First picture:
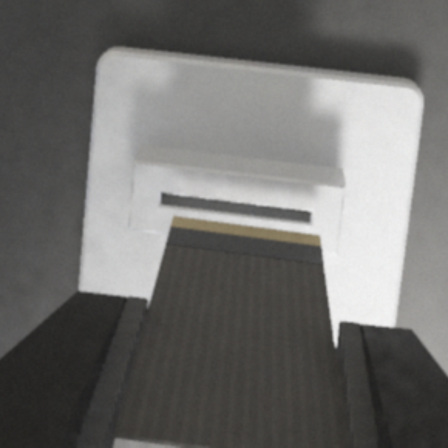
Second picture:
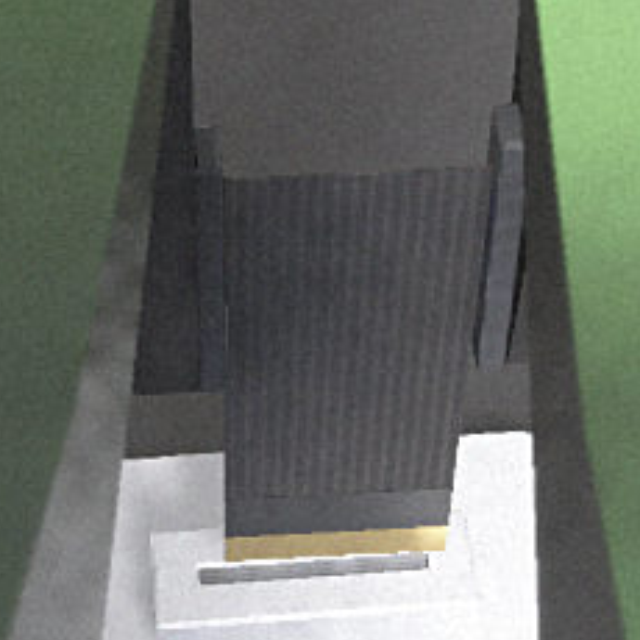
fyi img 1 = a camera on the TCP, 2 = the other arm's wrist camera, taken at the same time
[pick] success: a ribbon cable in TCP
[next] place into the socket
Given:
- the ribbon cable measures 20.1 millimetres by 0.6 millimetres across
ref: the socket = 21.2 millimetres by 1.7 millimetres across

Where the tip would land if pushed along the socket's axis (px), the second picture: x=334, y=575
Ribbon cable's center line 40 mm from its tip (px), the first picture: x=236, y=378
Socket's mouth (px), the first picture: x=235, y=208
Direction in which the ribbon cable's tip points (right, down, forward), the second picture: [0.00, 0.67, 0.74]
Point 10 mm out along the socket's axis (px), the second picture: x=315, y=507
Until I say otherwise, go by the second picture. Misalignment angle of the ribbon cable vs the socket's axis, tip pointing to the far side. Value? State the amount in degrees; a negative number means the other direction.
-0.9
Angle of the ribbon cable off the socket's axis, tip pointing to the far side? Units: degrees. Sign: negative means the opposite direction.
-0.9
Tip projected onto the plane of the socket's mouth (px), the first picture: x=247, y=217
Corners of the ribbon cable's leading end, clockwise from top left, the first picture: x=174, y=215, x=318, y=234, x=318, y=238, x=174, y=220
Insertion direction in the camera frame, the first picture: [0.08, -0.13, 0.99]
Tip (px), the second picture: x=335, y=553
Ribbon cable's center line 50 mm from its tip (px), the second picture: x=357, y=192
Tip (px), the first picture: x=246, y=227
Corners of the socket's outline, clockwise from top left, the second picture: x=198, y=566, x=426, y=549, x=429, y=566, x=199, y=583
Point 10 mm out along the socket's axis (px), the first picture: x=231, y=236
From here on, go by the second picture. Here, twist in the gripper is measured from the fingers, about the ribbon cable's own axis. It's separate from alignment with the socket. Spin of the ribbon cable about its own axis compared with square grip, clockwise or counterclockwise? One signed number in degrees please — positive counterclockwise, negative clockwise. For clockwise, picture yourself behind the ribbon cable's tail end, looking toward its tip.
-1.6
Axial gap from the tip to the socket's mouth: 3.7 mm
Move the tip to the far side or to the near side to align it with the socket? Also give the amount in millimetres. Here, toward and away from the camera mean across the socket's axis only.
Far side, 0.8 mm
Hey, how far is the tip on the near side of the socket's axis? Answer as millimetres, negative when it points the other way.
0.8
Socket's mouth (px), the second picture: x=313, y=566
